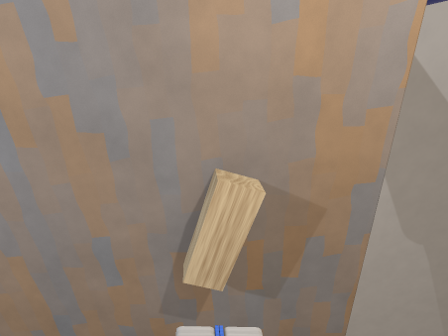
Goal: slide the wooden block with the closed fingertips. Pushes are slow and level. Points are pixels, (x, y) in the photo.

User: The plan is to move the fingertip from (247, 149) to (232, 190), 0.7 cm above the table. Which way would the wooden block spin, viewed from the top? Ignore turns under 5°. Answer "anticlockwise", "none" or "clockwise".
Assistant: none
